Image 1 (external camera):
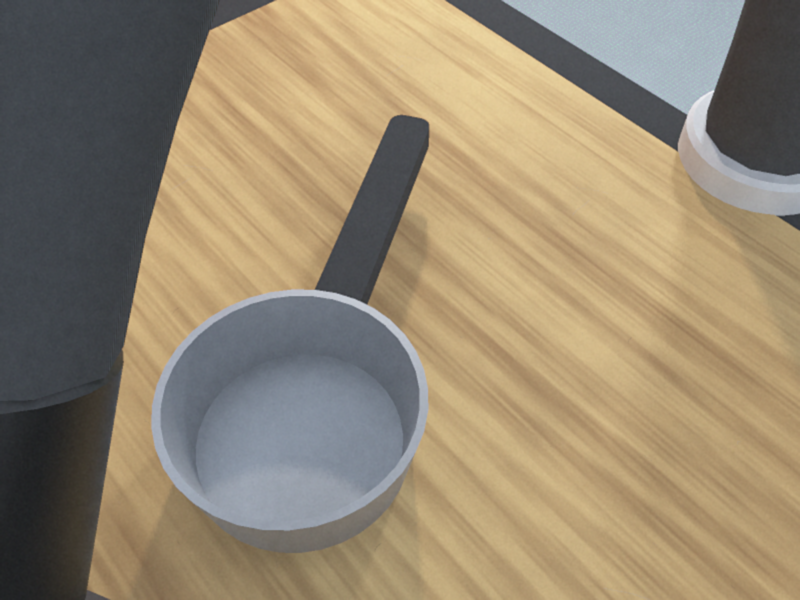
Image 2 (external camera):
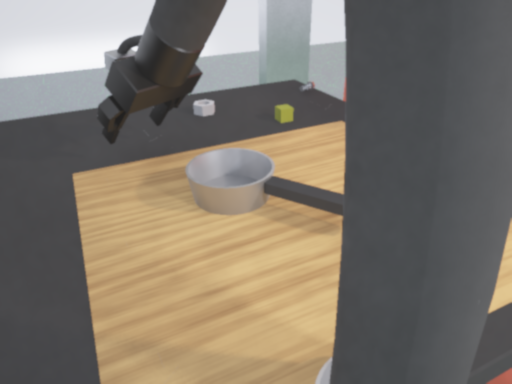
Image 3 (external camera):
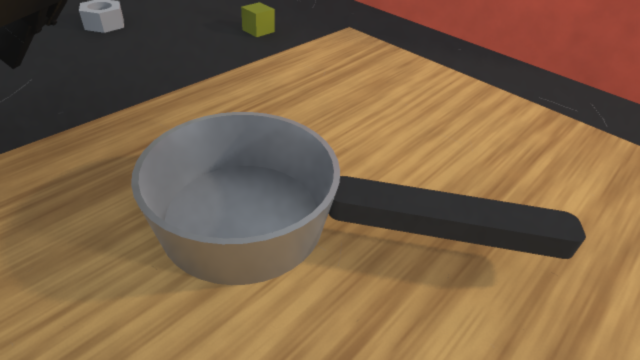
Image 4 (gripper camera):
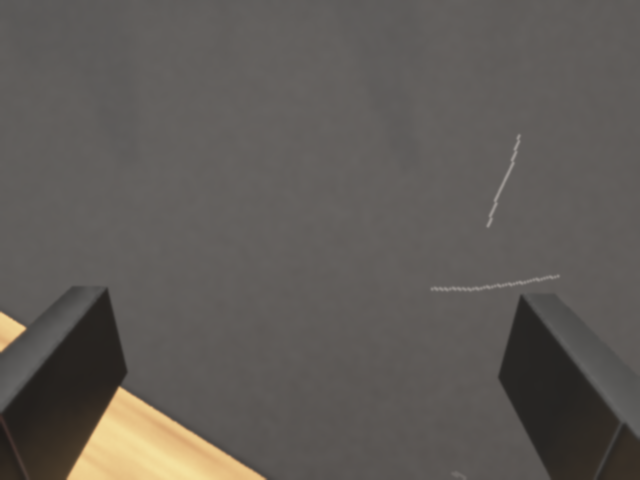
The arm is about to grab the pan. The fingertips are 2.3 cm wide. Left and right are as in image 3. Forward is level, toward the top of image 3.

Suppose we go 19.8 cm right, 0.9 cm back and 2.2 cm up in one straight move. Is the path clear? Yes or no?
Yes
